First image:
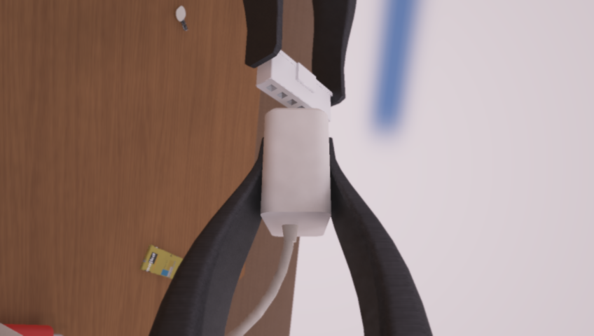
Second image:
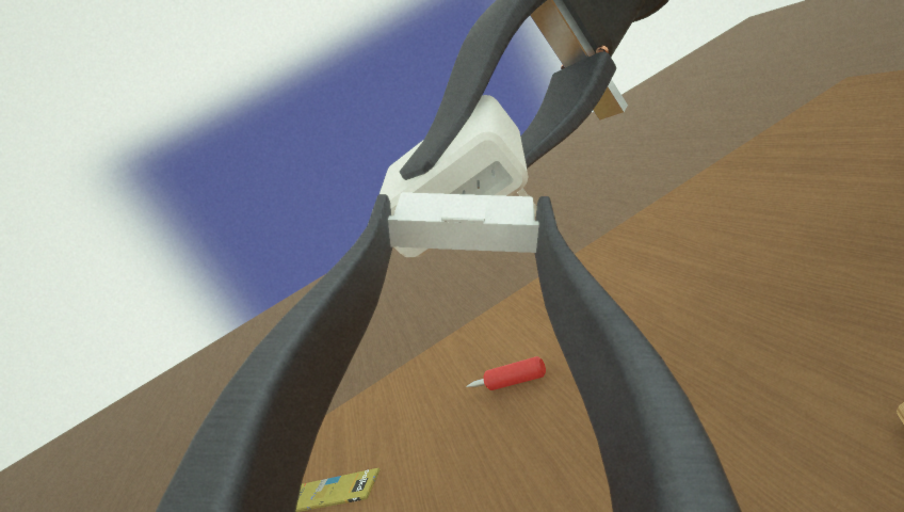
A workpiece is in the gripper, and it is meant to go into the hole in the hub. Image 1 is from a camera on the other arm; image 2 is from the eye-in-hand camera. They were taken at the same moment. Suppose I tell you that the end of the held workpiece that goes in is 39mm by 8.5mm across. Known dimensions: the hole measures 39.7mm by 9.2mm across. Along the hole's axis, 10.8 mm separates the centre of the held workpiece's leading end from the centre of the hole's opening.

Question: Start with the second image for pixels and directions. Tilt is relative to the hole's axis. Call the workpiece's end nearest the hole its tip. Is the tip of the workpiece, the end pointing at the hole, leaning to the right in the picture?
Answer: Yes
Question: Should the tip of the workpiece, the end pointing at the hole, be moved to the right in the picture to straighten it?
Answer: No
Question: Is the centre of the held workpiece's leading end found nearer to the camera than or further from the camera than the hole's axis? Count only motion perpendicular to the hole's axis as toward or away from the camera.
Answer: Nearer
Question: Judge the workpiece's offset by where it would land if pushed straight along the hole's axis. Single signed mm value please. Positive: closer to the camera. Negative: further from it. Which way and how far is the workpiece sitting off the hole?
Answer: 6
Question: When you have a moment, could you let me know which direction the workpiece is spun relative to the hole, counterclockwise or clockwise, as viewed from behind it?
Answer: Clockwise
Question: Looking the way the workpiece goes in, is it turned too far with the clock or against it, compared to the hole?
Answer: With it
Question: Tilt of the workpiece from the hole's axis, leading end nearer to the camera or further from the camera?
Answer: Nearer
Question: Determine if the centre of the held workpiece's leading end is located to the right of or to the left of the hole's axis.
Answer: Right
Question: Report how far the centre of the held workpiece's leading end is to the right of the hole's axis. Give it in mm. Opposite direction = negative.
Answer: 3
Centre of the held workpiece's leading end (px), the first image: [296, 105]
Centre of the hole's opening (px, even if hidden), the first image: [291, 135]
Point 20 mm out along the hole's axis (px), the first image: [292, 94]
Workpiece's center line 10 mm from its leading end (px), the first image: [296, 85]
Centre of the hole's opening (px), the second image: [456, 205]
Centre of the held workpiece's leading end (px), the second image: [466, 206]
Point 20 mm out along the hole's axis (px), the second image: [454, 238]
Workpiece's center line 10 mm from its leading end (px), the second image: [464, 224]
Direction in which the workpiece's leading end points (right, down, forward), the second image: [0.07, -0.58, 0.81]
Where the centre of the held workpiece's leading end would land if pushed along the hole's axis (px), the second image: [466, 189]
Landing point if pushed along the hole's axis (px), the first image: [296, 128]
